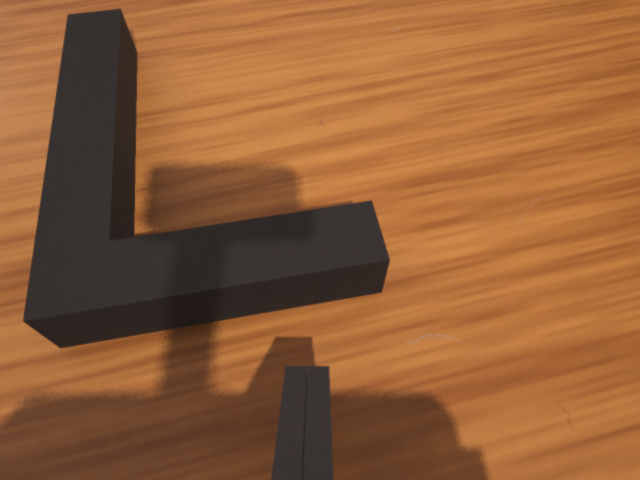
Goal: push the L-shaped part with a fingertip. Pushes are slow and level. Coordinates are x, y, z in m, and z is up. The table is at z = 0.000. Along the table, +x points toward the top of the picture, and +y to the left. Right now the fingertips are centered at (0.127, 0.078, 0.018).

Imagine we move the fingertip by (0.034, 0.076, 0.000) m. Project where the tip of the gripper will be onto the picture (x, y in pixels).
(58, 278)

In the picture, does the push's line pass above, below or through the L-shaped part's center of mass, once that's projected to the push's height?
Below it

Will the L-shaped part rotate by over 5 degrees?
Yes
